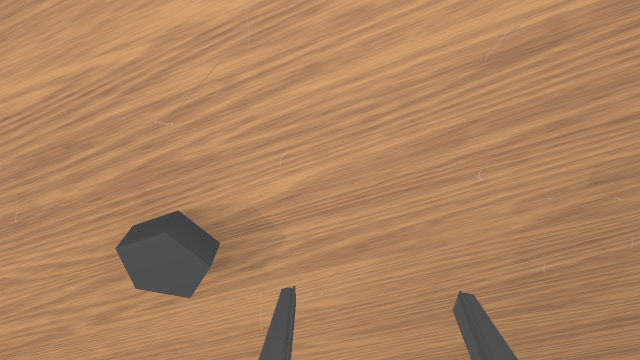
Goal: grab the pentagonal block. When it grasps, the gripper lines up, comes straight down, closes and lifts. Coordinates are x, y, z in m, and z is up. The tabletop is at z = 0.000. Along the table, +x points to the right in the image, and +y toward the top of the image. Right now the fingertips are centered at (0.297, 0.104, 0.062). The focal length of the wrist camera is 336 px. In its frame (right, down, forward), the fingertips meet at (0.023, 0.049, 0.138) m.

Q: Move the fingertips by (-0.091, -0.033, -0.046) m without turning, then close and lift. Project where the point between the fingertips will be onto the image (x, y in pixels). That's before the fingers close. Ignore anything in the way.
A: (204, 269)

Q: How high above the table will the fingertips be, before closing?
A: 0.016 m

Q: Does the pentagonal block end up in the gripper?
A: No.
